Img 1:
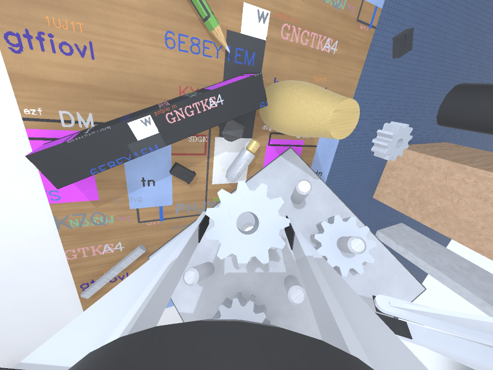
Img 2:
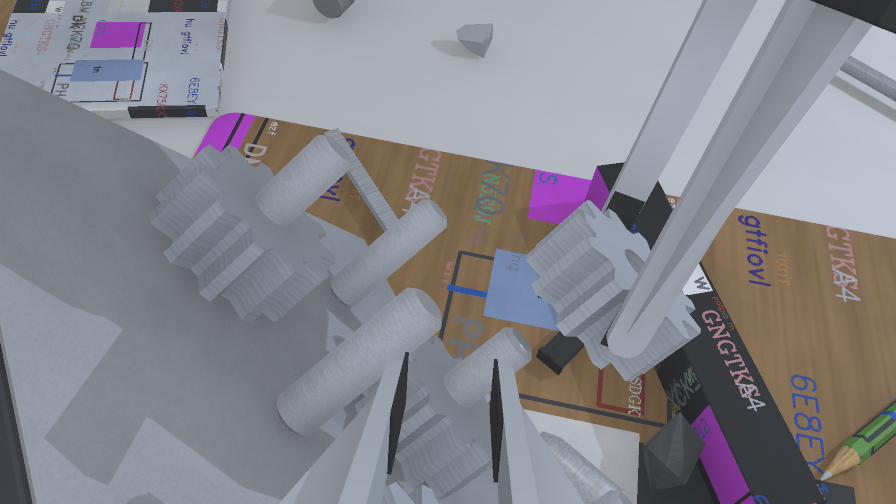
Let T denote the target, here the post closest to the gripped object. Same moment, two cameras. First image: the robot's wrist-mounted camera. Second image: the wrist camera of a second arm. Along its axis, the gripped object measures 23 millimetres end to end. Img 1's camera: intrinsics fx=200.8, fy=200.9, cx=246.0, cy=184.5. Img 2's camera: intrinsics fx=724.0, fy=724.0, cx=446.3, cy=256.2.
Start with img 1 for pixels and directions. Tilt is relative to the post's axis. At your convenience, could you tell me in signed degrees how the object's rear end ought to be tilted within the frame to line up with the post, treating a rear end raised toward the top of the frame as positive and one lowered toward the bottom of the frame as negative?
+8°
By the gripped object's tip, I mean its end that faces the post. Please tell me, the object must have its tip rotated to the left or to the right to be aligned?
To the right.
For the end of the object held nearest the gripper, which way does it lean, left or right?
right
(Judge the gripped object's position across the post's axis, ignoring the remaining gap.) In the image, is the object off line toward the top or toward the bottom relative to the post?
Toward the top
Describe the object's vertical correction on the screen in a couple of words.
Move it down
